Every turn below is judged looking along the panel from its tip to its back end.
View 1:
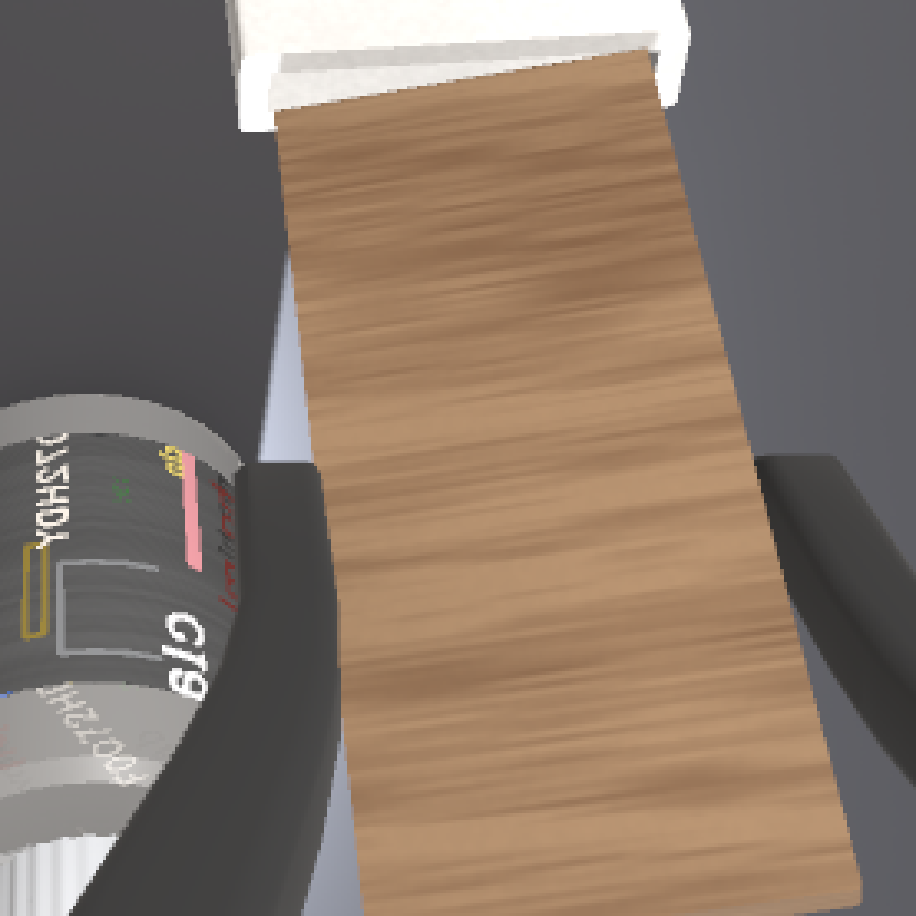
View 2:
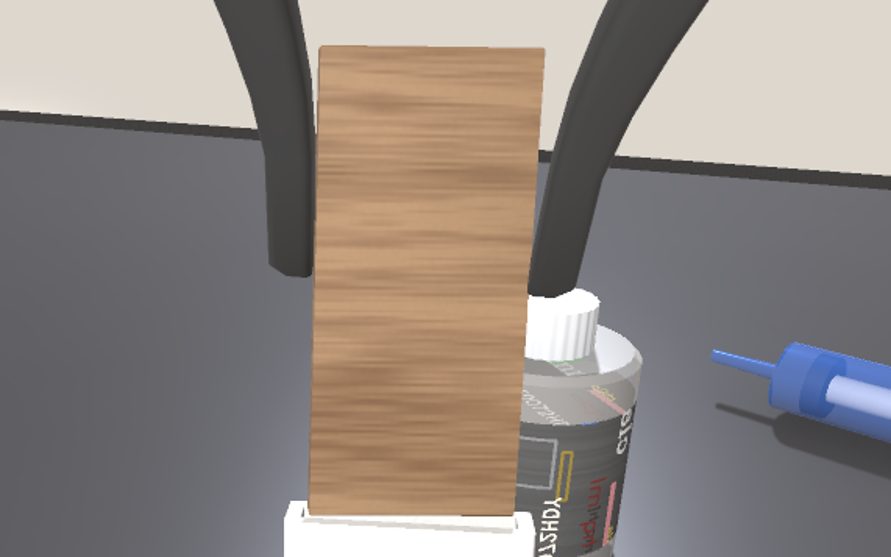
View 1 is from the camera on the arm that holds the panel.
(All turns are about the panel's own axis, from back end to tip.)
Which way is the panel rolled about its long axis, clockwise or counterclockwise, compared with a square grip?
Clockwise
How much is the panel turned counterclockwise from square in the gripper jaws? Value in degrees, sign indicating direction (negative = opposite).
-11
